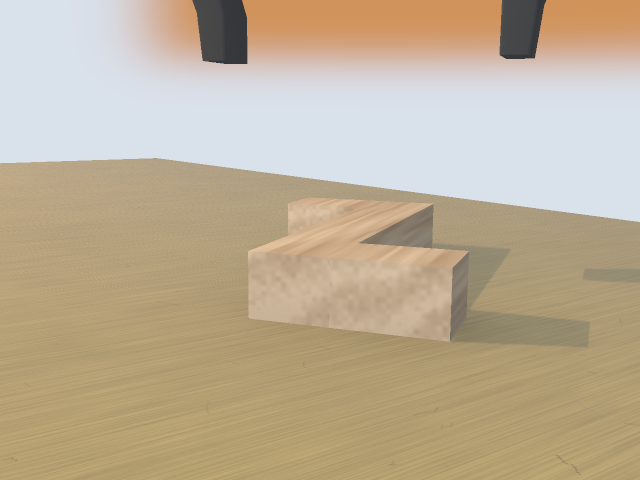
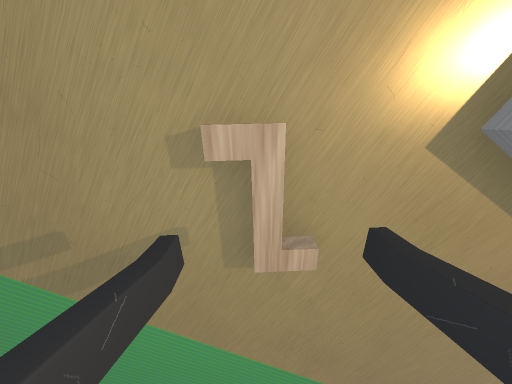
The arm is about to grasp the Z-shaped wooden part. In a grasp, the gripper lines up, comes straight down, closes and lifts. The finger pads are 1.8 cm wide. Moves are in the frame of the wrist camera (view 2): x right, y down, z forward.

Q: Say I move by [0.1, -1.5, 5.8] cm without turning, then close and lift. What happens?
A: It's held firmly, and lifts cleanly.

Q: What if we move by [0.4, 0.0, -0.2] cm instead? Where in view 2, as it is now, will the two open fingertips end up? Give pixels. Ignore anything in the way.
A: [189, 251] and [376, 244]

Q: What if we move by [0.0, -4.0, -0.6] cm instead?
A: [176, 167] and [372, 161]

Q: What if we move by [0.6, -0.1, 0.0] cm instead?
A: [192, 248] and [376, 241]

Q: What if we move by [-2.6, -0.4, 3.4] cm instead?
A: [163, 229] and [297, 224]

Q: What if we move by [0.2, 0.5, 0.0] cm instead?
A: [185, 259] and [368, 252]

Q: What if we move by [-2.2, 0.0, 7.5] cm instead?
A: [191, 223] and [292, 220]

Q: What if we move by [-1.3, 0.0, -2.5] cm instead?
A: [114, 273] and [370, 262]
